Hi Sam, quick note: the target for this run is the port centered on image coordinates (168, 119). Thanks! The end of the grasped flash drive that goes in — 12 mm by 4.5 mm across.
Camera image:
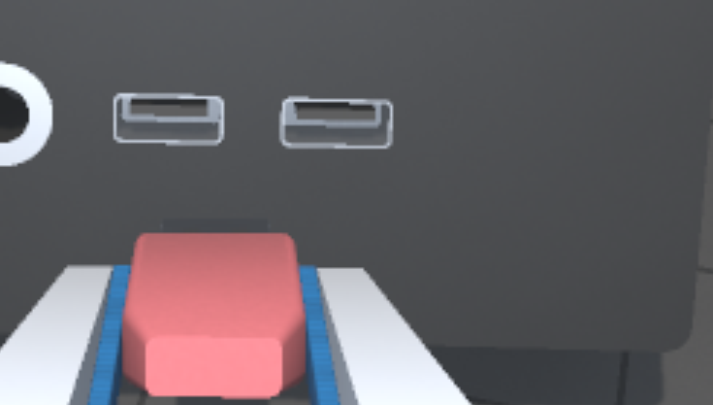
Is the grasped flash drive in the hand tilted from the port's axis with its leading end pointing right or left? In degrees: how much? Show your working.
Leading end at (215, 237)
30 mm back along its center line: (214, 318)
If it were straight, that would be at (213, 314)
The difference has a component of 1.0 px right
At about 10.44 px/mm, that's 1.0 / 10.44 = 0.1 mm
Its back end leans asin(0.1 / 30) = 0° that way
Final answer: 0°
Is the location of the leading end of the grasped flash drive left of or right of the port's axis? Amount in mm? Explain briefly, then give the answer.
Leading end at (215, 237), port at (168, 119)
Gap along the axis ≈ 24.3 mm
Pushed straight in, it lands at (216, 189)
Its miss has a component of 48.4 px right
Scale that way ≈ 8.13 px/mm
Offset = 48.4 / 8.13 = 6.0 mm
Final answer: Right, 6.0 mm
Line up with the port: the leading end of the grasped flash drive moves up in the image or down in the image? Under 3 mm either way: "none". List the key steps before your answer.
Leading end at (215, 237), port at (168, 119)
Gap along the axis ≈ 24.3 mm
Pushed straight in, it lands at (216, 189)
Its miss has a component of 70.1 px down in the image
Scale that way ≈ 7.98 px/mm
Offset = 70.1 / 7.98 = 8.8 mm
Final answer: Up
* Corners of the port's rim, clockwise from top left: (116, 96), (220, 99), (219, 141), (116, 138)
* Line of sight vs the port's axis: 11°
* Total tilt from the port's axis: 1°
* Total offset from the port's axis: 10.6 mm
